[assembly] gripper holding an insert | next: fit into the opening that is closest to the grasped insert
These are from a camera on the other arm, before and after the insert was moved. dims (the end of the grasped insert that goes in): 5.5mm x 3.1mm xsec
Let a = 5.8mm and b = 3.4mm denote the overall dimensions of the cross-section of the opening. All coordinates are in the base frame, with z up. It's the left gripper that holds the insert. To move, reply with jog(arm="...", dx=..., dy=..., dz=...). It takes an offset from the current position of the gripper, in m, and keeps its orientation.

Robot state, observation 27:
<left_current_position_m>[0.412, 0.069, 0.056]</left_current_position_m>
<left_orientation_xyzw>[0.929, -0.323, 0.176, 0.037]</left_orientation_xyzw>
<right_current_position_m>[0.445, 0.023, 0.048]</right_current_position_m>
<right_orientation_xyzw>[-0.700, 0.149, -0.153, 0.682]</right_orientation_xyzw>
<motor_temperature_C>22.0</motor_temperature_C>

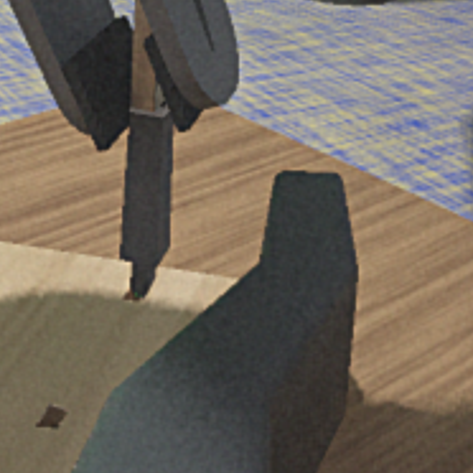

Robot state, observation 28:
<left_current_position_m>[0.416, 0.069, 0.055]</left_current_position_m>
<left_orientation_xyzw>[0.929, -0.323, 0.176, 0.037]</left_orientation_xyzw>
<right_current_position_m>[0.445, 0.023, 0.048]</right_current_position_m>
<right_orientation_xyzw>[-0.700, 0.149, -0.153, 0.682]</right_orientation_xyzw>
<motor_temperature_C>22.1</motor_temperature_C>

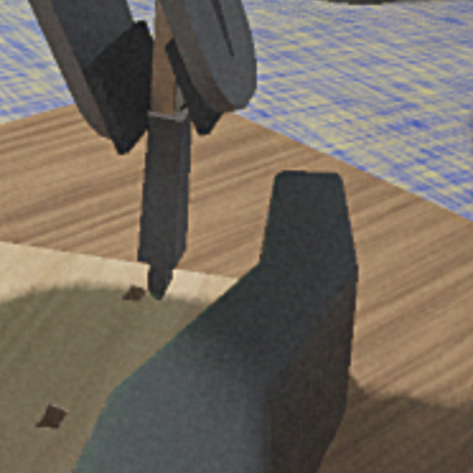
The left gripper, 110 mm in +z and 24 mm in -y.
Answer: jog(arm="left", dx=0.000, dy=-0.024, dz=0.110)

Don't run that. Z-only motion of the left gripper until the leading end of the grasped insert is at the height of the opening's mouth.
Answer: jog(arm="left", dx=0.000, dy=0.000, dz=-0.005)

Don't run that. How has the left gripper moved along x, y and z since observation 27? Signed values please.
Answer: [0.004, 0.000, -0.001]

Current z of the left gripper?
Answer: 0.055
